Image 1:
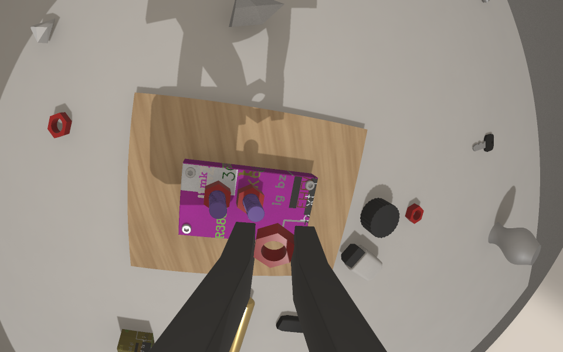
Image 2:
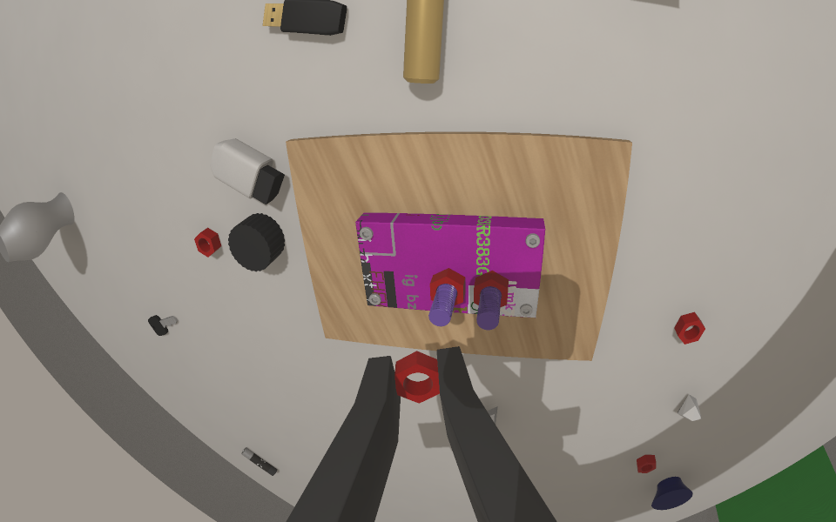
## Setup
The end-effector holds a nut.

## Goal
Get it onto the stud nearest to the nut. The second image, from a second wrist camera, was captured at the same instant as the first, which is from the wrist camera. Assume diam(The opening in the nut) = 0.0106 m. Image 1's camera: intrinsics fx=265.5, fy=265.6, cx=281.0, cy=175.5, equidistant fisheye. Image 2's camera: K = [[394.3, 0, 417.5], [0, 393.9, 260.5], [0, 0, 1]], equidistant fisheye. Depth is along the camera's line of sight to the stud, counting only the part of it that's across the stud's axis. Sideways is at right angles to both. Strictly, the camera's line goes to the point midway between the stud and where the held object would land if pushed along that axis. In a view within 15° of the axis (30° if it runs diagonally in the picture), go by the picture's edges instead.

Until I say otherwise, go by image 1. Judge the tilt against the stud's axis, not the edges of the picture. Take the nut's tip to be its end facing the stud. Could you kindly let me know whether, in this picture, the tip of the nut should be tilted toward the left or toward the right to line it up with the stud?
The tip should be tilted toward the left.
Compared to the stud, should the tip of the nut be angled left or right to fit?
Left.
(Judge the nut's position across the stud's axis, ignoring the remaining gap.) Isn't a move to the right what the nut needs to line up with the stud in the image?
No
